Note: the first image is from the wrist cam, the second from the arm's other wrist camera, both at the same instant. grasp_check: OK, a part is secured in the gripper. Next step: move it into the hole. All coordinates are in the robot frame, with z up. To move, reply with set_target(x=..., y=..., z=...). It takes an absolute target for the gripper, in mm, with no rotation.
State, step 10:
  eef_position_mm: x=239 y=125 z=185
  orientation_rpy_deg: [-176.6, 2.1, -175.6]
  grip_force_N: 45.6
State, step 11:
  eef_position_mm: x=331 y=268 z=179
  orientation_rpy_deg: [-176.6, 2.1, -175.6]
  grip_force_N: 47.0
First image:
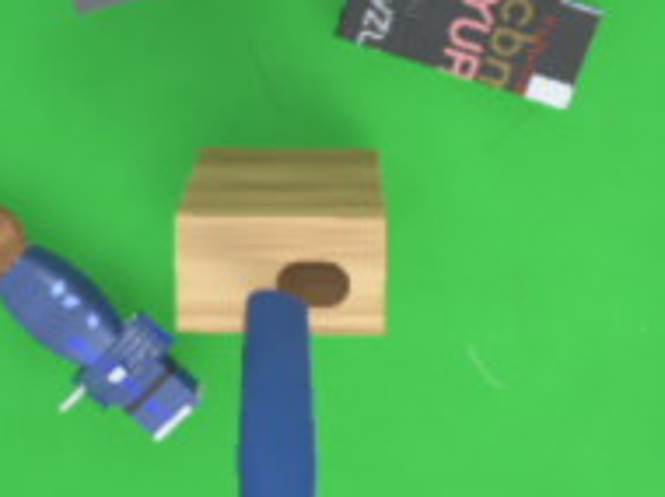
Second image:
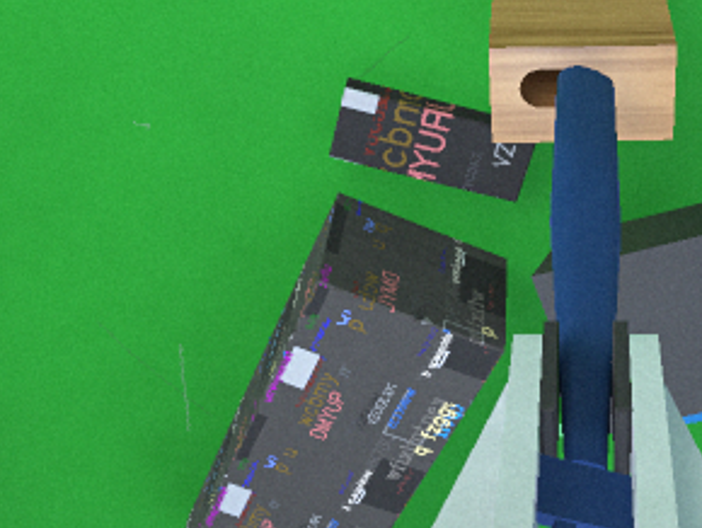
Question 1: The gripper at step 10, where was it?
x=239 y=125 z=185
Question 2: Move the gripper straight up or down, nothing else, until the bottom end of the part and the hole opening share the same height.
set_target(x=331, y=268, z=178)
